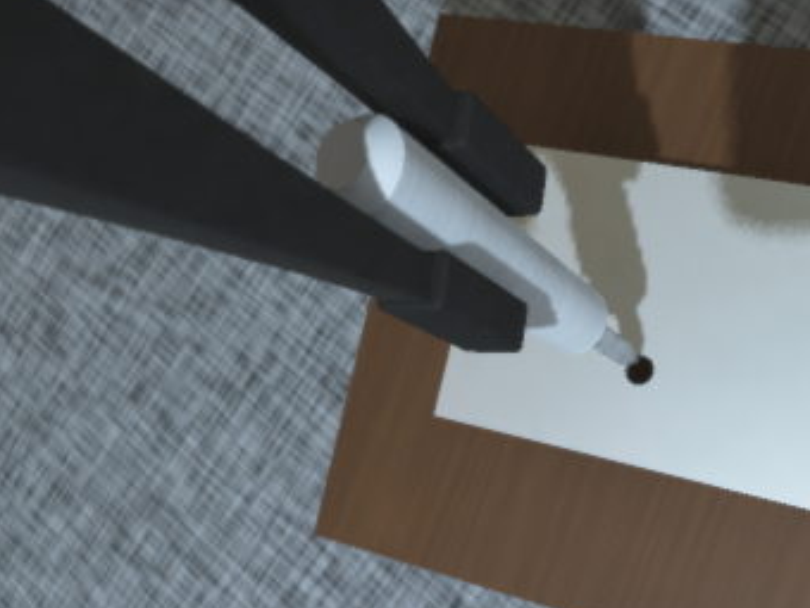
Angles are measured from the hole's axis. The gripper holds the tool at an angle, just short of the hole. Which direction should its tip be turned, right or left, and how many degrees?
Left, 6 degrees

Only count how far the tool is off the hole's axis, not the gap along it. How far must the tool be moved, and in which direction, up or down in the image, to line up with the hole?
1 mm down

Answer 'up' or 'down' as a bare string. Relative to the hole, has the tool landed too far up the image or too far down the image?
up

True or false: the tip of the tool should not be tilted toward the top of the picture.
False

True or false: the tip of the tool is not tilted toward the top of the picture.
True

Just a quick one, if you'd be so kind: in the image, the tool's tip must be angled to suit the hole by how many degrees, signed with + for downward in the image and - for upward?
-4°
